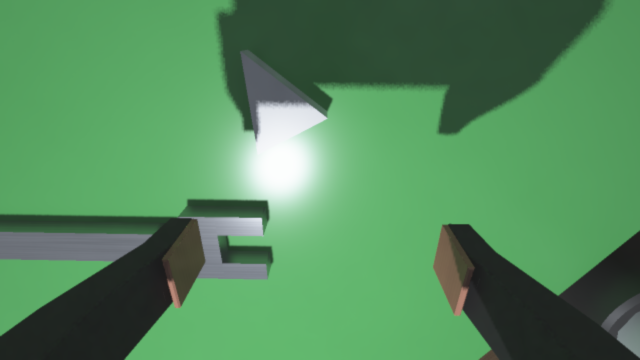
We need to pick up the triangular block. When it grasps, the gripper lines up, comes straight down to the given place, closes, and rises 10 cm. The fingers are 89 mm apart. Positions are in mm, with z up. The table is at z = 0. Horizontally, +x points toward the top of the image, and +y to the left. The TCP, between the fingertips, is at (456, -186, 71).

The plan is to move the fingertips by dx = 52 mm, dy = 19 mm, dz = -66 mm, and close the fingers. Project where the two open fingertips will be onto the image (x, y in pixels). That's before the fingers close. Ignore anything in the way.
(196, 75) and (373, 78)

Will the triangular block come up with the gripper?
Yes.

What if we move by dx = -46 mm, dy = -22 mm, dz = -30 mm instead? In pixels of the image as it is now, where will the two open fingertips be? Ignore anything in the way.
(278, 277) and (445, 281)

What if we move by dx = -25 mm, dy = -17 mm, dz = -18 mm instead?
(261, 261) and (452, 266)

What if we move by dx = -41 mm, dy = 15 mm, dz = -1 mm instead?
(184, 313) and (384, 319)

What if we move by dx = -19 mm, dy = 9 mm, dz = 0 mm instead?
(188, 278) and (406, 284)

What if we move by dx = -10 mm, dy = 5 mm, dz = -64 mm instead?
(238, 186) and (390, 189)

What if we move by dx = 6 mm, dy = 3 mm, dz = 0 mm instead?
(192, 226) and (432, 231)

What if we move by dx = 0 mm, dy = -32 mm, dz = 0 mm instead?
(285, 241) and (523, 247)
